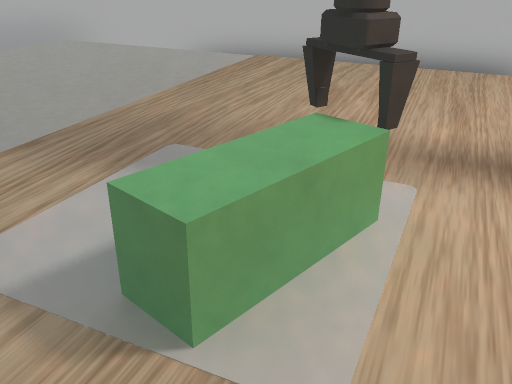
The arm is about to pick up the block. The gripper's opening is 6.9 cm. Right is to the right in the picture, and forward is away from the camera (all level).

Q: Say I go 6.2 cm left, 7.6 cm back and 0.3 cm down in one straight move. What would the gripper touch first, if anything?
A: The block
